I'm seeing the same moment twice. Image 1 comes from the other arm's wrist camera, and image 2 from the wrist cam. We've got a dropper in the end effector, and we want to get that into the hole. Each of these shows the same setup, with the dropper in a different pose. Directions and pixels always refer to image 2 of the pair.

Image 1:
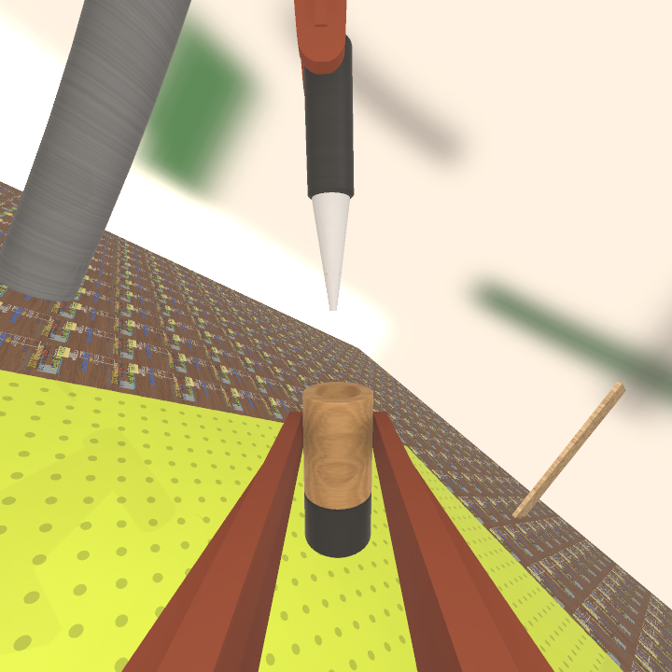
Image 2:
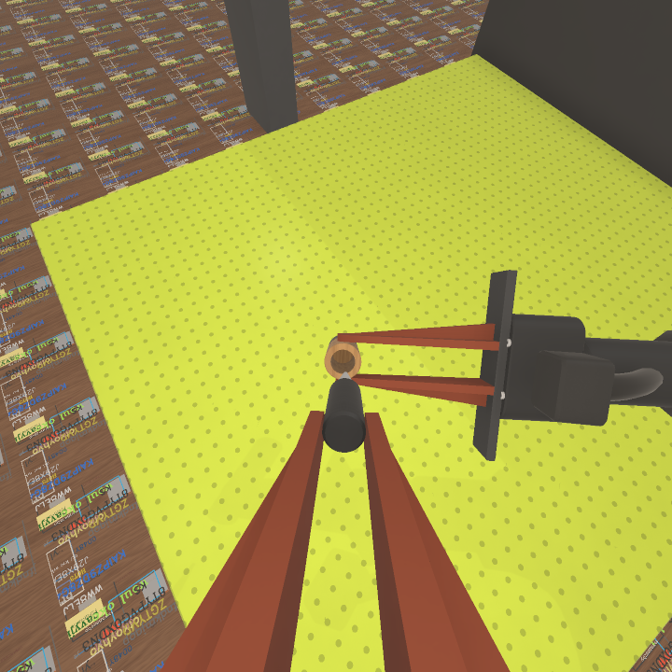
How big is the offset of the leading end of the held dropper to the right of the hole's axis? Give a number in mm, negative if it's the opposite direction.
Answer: 1.5
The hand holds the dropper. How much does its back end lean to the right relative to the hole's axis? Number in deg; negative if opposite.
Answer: -0.8
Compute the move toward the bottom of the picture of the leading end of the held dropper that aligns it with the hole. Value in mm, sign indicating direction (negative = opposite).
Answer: -1.5
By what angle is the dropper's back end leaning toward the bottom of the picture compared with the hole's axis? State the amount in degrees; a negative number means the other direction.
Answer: 1.1
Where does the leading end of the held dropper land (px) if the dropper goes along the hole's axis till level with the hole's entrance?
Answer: (345, 364)
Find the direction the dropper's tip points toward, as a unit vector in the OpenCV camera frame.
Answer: [0.03, -0.15, 0.99]
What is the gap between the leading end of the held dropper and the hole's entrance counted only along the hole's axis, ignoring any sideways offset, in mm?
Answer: 26.9 mm

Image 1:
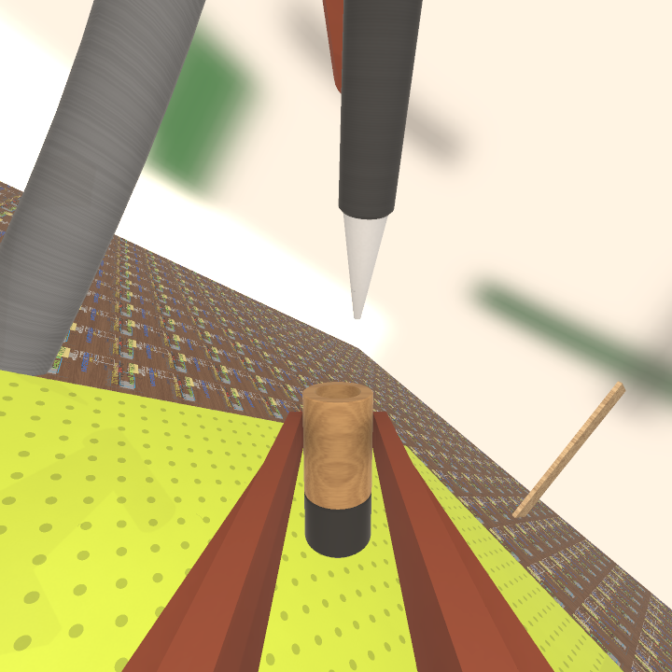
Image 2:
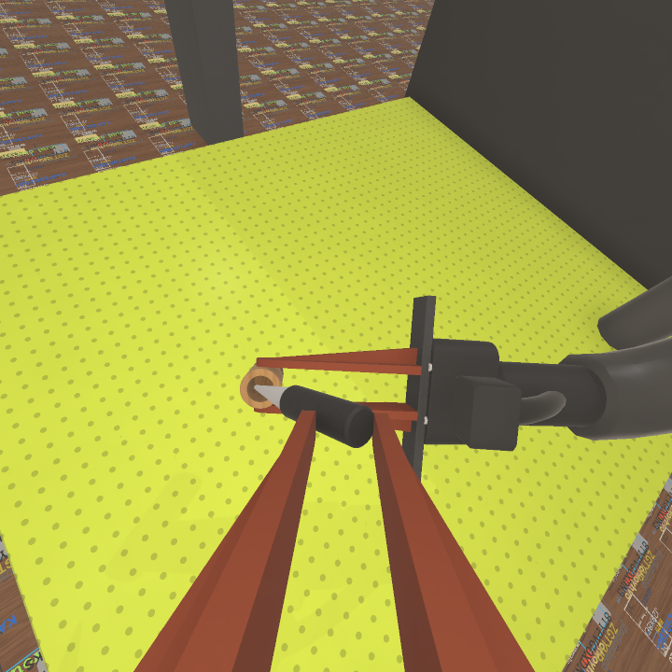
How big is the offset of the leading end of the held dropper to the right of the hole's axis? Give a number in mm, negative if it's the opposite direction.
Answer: 0.3
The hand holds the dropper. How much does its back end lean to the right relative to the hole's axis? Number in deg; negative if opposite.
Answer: 32.5
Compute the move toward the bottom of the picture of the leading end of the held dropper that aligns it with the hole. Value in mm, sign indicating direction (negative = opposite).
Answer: 6.3
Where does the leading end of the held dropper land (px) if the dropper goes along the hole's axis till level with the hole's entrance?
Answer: (260, 378)
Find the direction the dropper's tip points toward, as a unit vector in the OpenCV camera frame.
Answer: [-0.65, -0.06, 0.76]
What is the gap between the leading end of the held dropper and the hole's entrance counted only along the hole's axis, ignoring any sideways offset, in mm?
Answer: 24.6 mm

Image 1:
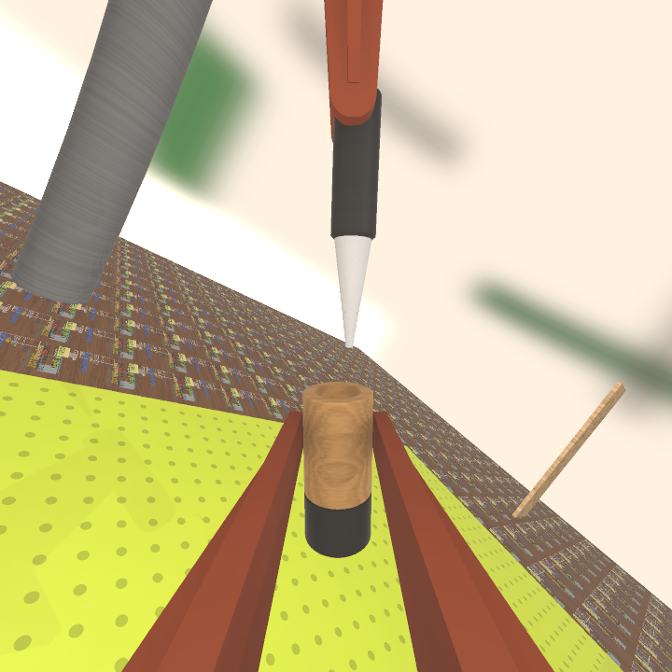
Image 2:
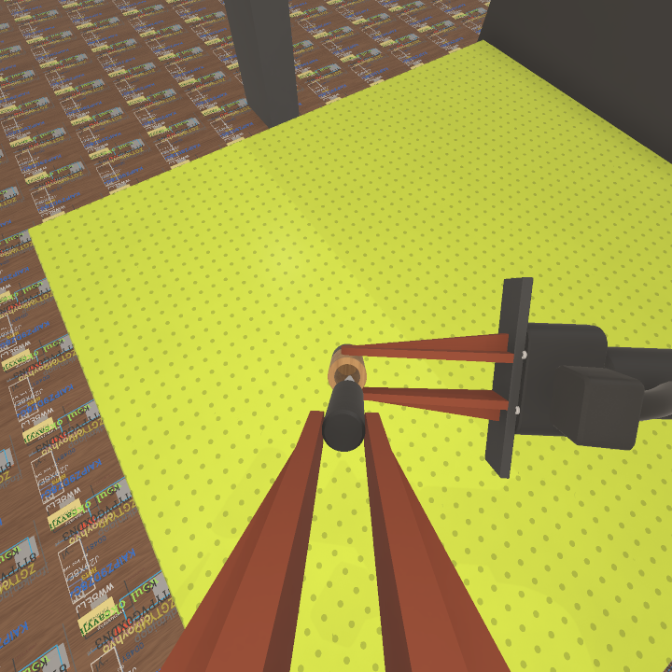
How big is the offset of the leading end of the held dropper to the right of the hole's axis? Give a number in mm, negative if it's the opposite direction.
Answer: 1.4
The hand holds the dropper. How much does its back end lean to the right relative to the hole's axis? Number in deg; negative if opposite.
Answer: -1.9
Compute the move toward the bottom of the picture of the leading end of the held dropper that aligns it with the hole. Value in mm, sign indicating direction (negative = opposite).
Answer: 3.6
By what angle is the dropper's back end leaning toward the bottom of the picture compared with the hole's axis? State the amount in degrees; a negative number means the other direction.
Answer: -1.9
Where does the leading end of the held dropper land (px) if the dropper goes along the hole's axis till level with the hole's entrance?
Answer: (349, 370)
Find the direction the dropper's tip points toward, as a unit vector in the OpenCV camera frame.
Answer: [0.06, -0.12, 0.99]
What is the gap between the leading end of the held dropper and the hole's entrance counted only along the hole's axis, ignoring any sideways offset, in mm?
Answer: 15.1 mm
